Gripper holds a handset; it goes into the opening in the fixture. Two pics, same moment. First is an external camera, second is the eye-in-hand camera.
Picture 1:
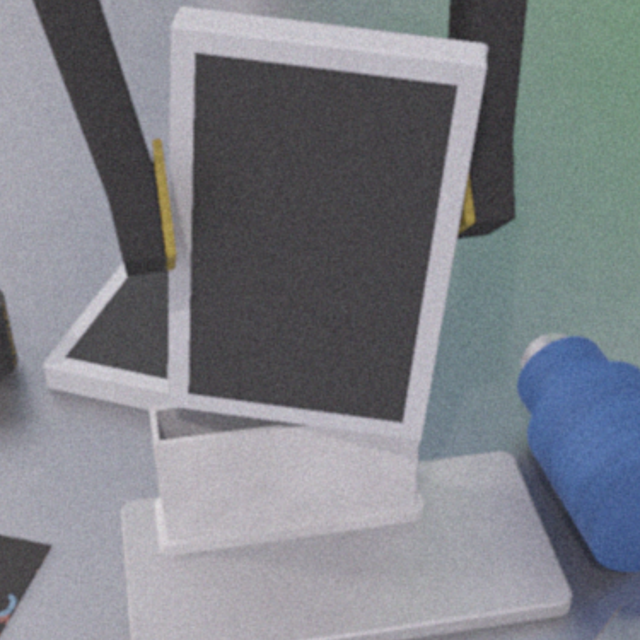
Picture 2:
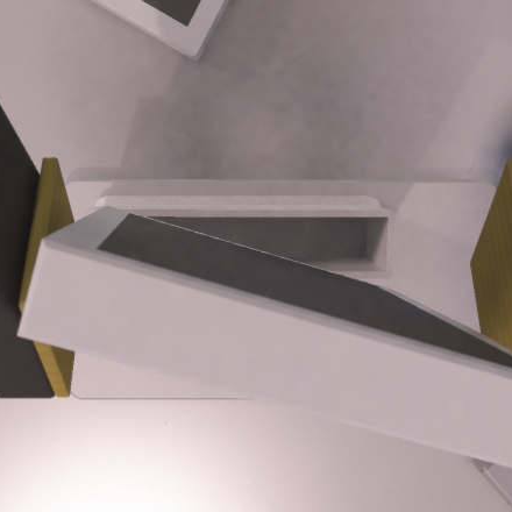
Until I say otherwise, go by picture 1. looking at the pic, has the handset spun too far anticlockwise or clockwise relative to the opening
clockwise
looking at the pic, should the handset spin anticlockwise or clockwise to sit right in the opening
anticlockwise
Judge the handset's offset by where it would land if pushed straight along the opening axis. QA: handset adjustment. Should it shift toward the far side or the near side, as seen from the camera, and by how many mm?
Far side, 4.7 mm
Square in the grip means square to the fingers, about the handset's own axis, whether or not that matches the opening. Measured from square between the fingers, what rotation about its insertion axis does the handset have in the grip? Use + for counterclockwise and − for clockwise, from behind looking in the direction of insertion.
-16.6°
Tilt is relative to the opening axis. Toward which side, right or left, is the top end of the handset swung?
right
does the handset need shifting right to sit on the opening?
no
